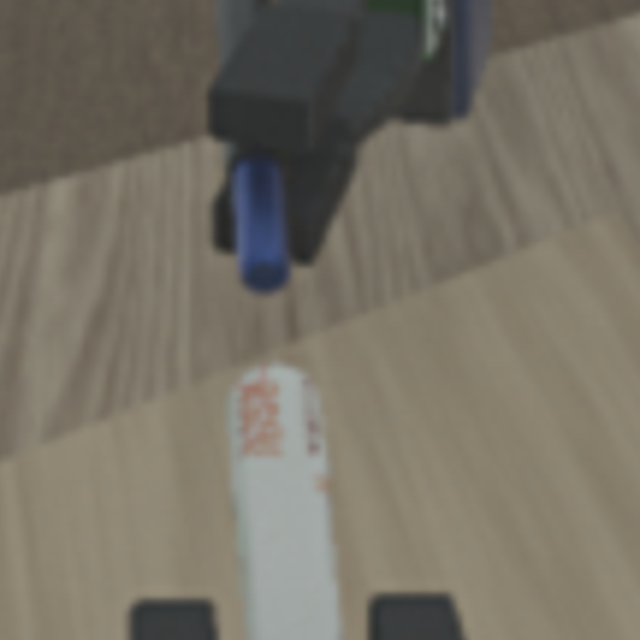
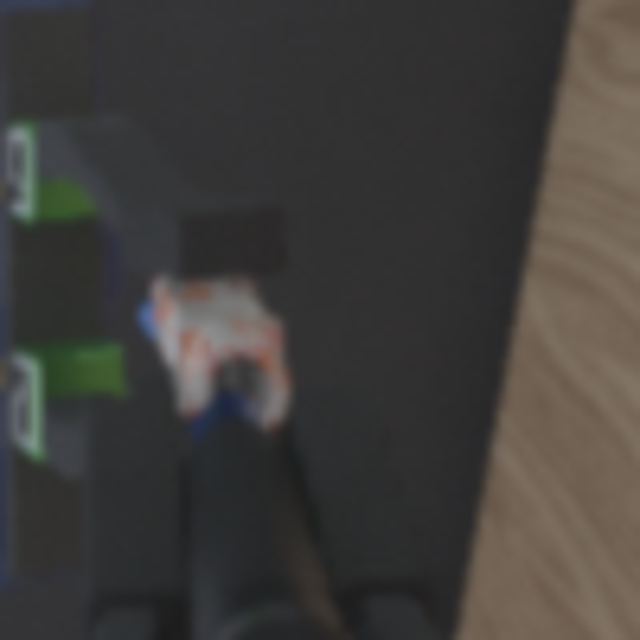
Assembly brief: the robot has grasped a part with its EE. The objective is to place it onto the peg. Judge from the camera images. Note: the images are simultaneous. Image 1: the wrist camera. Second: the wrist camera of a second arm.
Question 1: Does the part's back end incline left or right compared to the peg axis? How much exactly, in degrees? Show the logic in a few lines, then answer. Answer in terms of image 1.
Leading end at (274, 403)
30 mm back along its center line: (287, 577)
If it were straight, that would be at (288, 585)
The difference has a component of 0.2 px right
At about 8.64 px/mm, that's 0.2 / 8.64 = 0.0 mm
Its back end leans asin(0.0 / 30) = 0° that way
Final answer: 0°
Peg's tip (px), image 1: (265, 278)
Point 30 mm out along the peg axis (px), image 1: (276, 425)
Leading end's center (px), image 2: (240, 389)
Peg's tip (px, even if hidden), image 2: (228, 425)
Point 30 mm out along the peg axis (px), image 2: (220, 381)
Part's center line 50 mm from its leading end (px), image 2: (214, 333)
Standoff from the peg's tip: 23.2 mm
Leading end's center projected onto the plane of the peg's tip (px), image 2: (248, 424)
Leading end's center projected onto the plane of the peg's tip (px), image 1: (265, 291)
